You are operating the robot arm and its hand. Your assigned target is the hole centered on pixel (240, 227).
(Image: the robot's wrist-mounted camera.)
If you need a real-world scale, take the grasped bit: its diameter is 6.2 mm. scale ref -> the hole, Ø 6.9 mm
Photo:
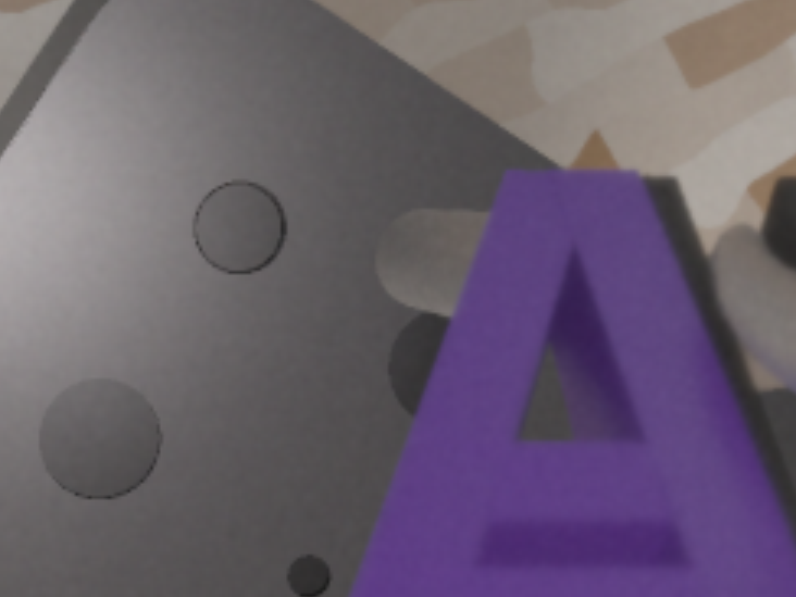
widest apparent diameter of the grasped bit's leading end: 79 px
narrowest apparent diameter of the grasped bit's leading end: 78 px
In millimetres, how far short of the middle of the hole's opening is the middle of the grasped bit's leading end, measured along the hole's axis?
Can't tell exactly when looking along the axis: roughly 27 to 46 mm. A side view would settle it.
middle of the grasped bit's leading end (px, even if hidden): (423,258)
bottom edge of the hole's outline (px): (240,271)
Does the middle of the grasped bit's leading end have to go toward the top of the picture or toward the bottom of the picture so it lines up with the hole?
up
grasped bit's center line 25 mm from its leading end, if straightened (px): (522,273)
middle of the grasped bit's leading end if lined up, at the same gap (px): (313,237)
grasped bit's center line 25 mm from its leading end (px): (522,273)
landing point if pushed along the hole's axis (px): (327,244)
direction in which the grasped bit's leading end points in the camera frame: [-0.03, -0.05, 1.00]
